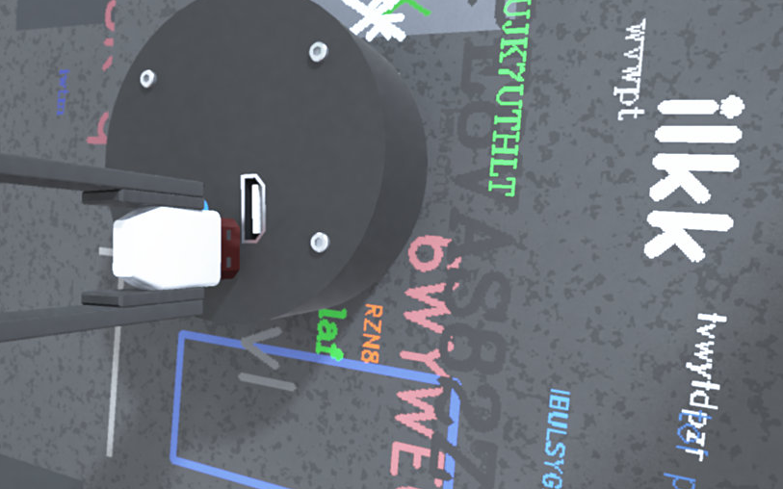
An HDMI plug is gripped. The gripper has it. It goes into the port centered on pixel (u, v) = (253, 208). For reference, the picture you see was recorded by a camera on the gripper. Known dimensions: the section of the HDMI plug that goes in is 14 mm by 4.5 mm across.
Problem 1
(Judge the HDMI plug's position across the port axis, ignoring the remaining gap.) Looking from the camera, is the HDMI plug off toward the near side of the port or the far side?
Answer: Far side

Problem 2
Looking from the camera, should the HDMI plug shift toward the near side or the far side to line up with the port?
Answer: Near side

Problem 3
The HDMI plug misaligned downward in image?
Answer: Yes

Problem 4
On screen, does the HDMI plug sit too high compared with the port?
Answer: No

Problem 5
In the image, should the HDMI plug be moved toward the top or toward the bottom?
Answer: Top
